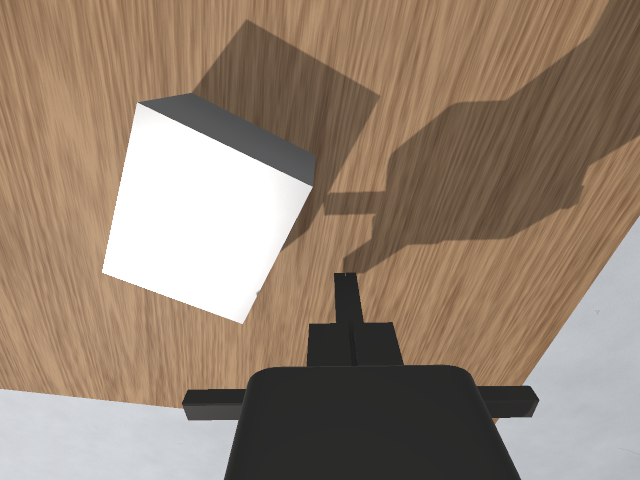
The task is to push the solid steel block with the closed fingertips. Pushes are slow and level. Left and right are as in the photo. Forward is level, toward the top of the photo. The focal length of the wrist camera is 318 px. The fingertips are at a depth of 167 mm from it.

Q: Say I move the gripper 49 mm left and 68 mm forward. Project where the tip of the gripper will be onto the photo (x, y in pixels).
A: (236, 147)

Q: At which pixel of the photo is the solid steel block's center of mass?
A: (217, 209)

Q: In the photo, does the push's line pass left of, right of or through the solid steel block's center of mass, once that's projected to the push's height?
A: Right of it

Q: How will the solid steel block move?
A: It slides, and turns counterclockwise by about 35° (seen from above).

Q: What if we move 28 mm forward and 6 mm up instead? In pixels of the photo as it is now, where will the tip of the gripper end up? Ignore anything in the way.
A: (347, 238)

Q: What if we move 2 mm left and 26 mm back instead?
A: (339, 317)
